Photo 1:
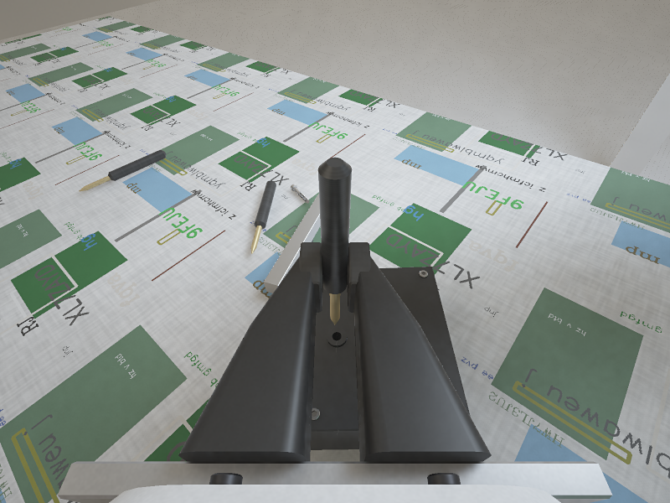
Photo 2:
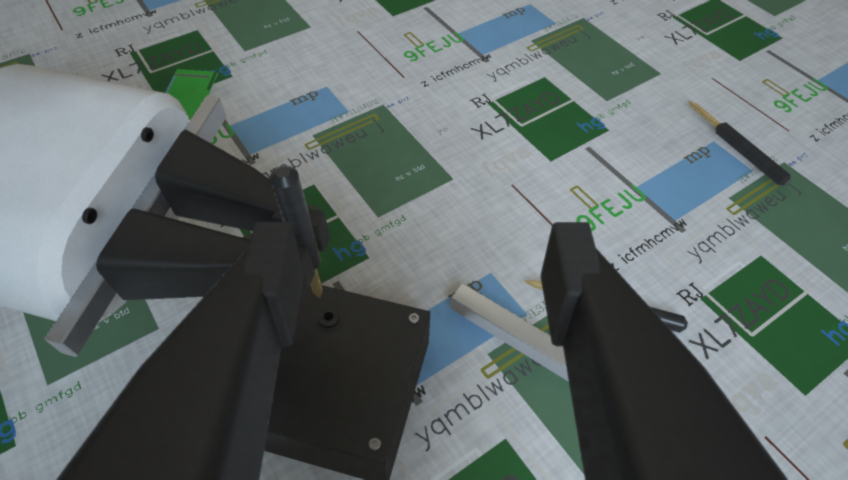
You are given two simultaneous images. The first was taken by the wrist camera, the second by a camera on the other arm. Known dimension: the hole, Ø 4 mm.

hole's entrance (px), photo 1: (336, 336)
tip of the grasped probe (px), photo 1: (334, 324)
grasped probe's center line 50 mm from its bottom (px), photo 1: (334, 233)
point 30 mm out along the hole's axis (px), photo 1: (332, 295)
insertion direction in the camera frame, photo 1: [0.05, 0.67, 0.74]
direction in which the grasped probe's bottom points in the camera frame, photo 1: [0.00, 0.67, 0.74]
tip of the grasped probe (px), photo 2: (319, 297)
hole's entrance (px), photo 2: (328, 316)
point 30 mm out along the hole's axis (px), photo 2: (319, 274)
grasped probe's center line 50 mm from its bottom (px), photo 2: (297, 220)
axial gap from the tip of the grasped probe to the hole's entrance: 13.4 mm
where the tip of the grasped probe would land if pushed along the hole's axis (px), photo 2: (323, 314)
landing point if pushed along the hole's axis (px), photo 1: (336, 340)
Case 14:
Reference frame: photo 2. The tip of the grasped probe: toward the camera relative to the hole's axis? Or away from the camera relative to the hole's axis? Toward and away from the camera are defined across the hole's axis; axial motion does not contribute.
away
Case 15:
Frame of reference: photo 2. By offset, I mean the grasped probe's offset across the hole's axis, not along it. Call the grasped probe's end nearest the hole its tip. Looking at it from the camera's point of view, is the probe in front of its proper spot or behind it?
behind
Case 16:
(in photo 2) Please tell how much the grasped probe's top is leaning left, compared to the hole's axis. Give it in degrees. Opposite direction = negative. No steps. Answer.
+2
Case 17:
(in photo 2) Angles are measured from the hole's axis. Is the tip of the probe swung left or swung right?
It's swung right.
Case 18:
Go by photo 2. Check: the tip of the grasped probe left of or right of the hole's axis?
left
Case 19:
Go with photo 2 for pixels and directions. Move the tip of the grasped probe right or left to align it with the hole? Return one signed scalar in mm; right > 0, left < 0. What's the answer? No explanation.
+1.6
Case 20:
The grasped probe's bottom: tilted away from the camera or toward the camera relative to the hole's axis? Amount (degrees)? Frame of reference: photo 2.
away, 2°
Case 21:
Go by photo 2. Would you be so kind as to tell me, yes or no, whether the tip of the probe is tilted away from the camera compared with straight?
Yes
